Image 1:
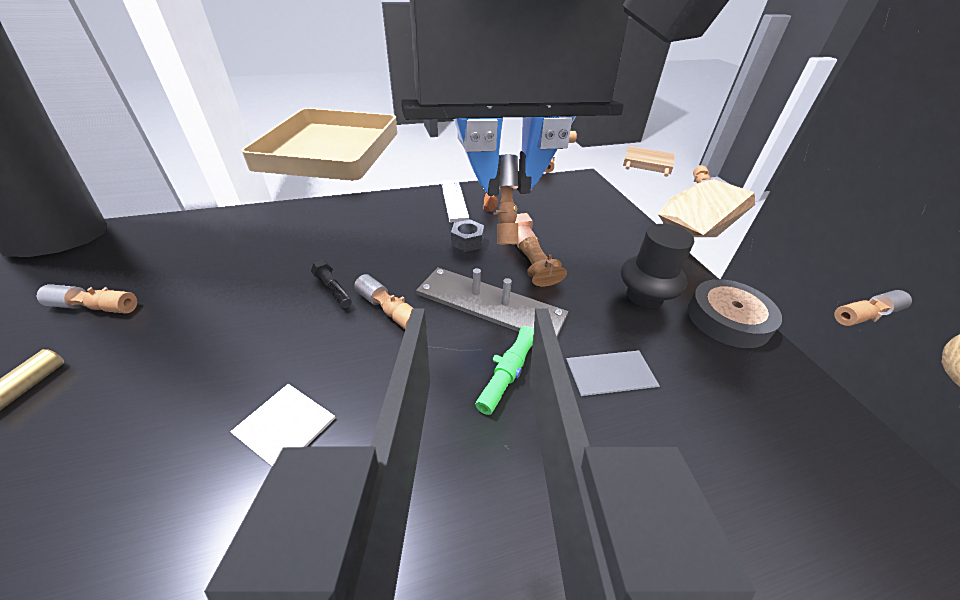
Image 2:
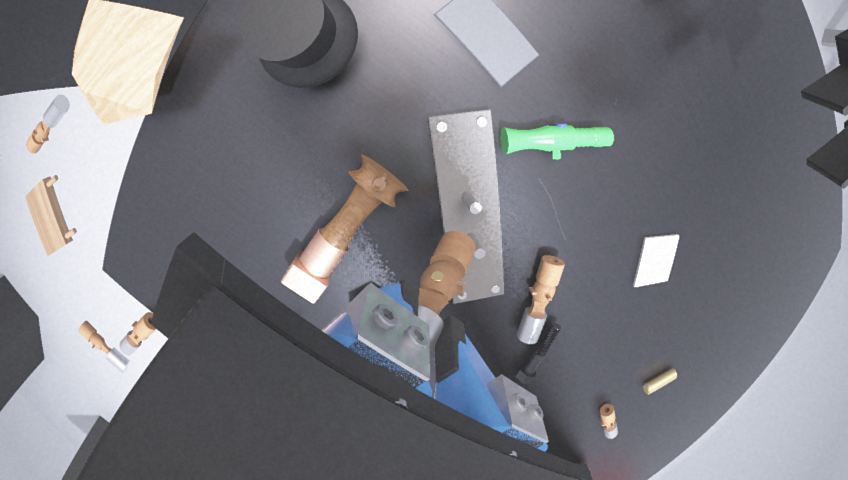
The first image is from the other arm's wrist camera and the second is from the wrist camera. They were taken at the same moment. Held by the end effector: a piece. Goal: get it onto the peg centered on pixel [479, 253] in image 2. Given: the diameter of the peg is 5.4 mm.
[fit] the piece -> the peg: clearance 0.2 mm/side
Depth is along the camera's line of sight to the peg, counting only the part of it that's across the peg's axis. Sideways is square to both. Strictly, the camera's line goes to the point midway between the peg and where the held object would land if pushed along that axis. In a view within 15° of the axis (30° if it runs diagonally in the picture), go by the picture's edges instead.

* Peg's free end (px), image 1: [476, 270]
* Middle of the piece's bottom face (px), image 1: [507, 244]
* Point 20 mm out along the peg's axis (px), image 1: [477, 246]
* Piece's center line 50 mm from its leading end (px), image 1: [506, 166]
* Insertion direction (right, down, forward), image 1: [-0.03, 0.74, 0.68]
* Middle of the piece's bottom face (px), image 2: [458, 243]
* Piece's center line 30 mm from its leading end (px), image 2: [430, 303]
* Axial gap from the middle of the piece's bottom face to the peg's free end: 20 mm
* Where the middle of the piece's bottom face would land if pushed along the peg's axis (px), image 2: [450, 226]
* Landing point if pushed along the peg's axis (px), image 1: [505, 268]

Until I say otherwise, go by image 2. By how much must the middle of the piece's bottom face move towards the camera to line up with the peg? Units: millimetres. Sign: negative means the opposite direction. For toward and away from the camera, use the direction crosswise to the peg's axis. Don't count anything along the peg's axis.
-19

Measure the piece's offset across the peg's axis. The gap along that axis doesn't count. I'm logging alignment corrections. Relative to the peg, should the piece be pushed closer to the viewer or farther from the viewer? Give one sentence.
It should be pushed farther from the viewer.

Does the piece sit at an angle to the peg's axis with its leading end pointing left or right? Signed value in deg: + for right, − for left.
+36

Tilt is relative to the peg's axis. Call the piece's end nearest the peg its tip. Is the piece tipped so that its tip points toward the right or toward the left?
Its tip points toward the right.

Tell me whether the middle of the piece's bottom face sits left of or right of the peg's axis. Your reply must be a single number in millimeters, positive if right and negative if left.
-6

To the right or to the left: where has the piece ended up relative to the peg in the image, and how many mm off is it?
To the left, 6 mm

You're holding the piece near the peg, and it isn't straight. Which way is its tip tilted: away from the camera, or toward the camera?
toward

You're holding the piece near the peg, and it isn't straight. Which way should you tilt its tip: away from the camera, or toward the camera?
away

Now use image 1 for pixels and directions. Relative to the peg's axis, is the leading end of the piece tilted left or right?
Right
